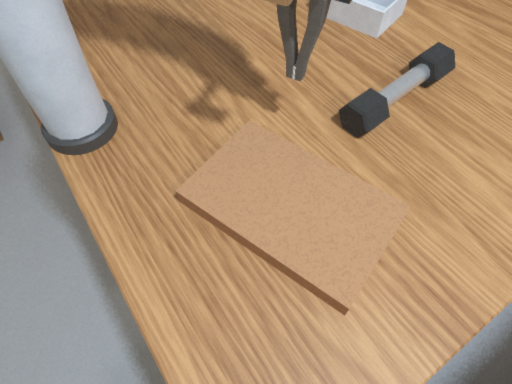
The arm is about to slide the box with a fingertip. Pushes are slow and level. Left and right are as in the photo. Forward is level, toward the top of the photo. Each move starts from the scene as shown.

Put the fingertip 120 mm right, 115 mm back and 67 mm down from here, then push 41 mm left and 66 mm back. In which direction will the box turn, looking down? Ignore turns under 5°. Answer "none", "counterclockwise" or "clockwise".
clockwise

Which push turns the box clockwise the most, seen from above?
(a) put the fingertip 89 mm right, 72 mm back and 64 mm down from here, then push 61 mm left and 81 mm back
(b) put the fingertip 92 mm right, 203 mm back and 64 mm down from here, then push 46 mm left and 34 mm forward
(a)

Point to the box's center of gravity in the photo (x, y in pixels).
[290, 203]

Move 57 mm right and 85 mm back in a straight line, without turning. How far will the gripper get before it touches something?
All the way

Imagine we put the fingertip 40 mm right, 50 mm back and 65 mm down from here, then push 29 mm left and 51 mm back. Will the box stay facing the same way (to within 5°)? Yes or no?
Yes

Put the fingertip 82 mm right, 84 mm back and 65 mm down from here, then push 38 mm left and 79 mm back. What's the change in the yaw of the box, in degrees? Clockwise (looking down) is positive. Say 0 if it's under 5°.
27

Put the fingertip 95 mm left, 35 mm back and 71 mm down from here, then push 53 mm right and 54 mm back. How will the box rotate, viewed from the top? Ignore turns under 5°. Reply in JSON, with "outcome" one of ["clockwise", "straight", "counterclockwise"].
{"outcome": "straight"}

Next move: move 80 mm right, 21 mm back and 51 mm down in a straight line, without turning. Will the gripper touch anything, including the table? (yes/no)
yes

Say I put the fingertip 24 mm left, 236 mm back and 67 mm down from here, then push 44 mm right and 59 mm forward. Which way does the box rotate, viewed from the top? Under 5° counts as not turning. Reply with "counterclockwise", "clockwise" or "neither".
counterclockwise

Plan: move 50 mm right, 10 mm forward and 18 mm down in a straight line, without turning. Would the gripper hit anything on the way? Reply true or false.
false

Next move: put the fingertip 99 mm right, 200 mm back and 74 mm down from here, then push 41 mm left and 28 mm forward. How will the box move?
It slides along with almost no turn.
